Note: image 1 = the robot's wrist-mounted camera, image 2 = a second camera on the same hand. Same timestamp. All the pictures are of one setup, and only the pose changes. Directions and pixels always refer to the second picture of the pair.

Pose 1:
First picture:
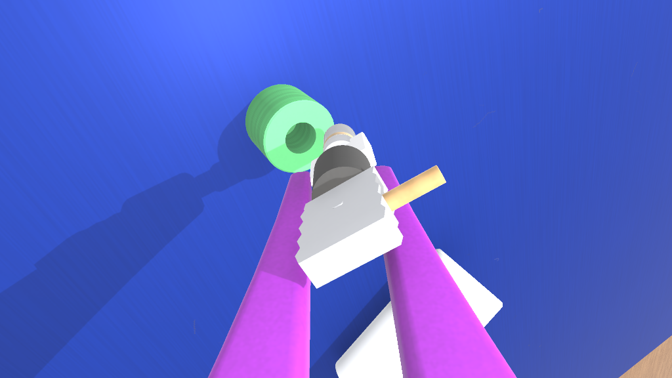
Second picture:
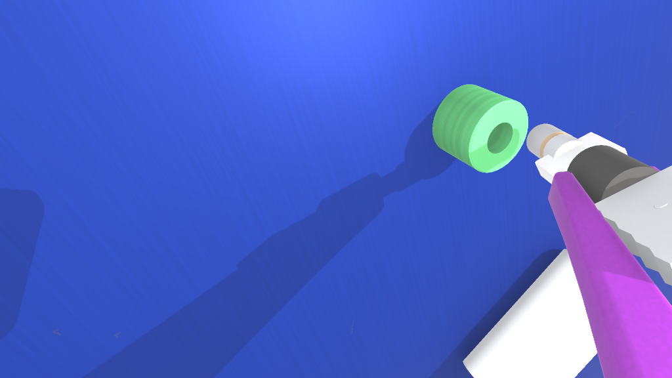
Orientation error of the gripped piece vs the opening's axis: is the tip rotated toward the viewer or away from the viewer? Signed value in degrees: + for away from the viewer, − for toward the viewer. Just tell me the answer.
27

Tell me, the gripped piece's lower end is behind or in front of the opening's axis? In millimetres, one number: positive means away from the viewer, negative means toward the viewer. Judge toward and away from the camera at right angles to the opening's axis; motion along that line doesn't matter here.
7.5

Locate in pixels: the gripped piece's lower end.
[542, 139]

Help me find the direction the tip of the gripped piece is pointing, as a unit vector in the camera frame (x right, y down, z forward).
[-0.01, -0.37, 0.93]

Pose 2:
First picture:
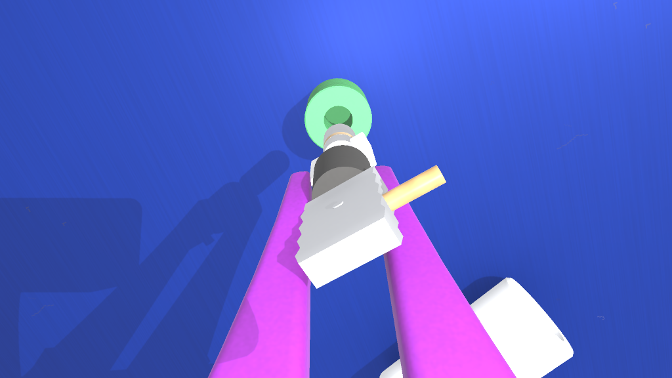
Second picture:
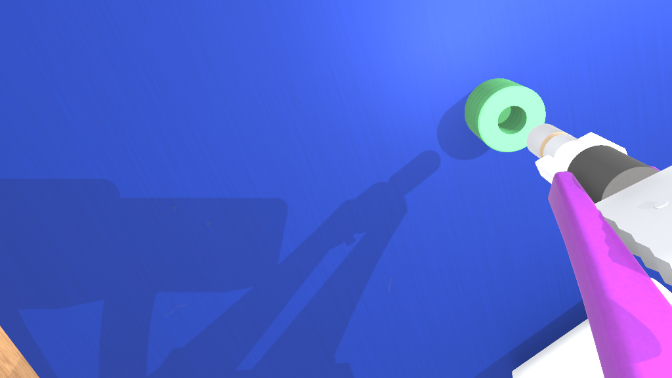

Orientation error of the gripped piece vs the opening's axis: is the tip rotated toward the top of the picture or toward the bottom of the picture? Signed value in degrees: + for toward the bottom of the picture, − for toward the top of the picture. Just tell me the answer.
0

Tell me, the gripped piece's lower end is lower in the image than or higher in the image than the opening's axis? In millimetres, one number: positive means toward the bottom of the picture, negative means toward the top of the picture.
0.0

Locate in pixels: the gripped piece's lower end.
[542, 139]

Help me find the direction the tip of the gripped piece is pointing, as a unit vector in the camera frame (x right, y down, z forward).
[-0.01, -0.37, 0.93]

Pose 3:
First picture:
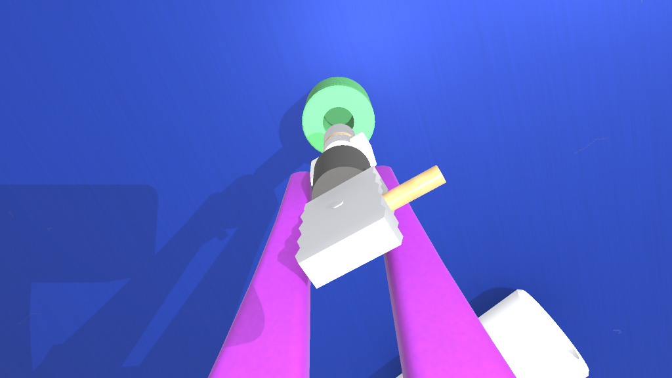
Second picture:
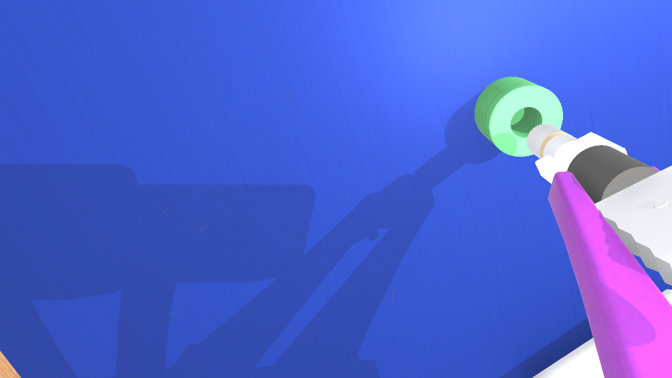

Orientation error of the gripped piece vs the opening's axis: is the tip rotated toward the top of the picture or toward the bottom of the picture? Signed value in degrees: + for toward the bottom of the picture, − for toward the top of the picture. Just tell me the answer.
1

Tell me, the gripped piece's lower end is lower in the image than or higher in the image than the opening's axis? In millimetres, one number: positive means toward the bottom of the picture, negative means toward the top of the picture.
1.8

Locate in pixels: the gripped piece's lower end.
[542, 139]

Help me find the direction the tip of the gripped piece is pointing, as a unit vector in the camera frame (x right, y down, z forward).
[-0.01, -0.37, 0.93]

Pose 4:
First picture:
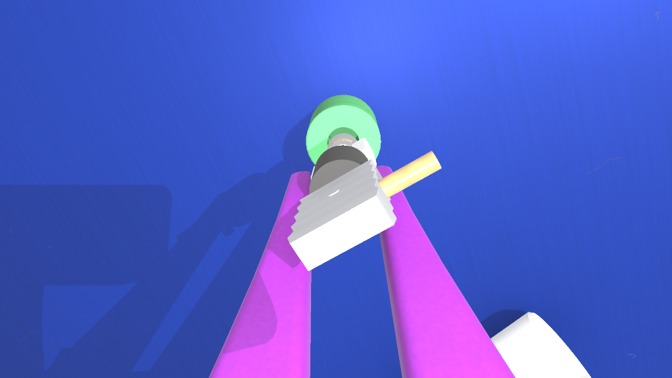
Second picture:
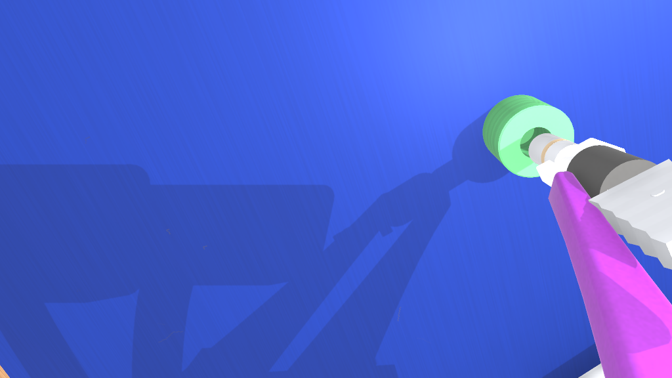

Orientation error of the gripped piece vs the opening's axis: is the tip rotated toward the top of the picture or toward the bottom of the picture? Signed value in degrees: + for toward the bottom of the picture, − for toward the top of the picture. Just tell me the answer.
5

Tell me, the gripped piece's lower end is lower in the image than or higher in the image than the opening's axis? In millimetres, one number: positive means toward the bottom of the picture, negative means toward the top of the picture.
0.1

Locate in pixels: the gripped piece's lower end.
[544, 148]

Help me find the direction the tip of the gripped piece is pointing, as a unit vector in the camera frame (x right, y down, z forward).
[0.02, -0.28, 0.96]
